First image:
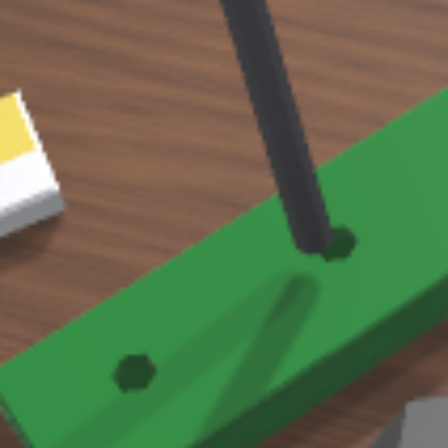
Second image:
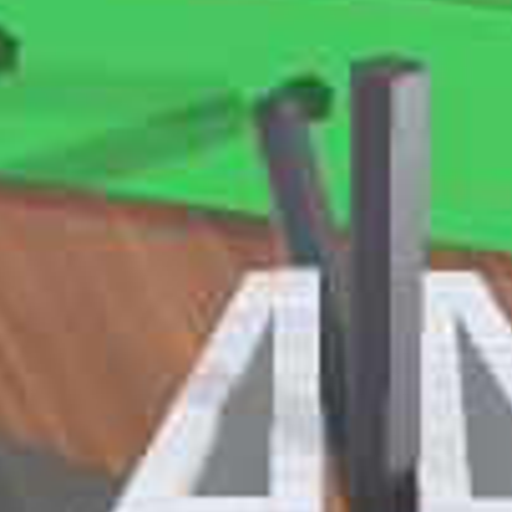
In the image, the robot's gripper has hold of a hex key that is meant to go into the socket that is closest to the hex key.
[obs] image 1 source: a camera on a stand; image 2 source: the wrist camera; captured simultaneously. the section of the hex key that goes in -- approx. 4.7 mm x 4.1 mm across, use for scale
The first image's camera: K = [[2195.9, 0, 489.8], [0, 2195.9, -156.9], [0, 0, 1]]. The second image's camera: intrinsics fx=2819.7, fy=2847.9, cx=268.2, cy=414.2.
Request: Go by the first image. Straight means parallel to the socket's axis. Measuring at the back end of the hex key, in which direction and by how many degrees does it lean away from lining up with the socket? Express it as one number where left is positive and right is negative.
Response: +2°
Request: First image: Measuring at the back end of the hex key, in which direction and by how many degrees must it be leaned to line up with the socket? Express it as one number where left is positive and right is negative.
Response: -2°
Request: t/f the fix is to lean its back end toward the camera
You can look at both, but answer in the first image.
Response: true
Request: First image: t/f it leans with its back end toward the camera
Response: false
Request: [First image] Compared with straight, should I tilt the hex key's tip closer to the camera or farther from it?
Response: Farther from the camera.
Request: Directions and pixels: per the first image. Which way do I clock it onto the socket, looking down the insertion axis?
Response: Clockwise
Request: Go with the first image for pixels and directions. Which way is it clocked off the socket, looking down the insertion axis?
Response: Counterclockwise
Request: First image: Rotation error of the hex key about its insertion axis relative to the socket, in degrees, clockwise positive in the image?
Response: -10
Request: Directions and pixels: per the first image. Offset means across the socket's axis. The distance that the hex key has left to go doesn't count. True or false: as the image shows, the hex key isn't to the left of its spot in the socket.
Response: False
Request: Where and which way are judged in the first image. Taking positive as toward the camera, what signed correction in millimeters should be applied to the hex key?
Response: -1.3 mm
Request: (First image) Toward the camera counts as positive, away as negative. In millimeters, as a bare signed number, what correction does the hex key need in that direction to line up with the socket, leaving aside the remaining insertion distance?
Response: -1.3
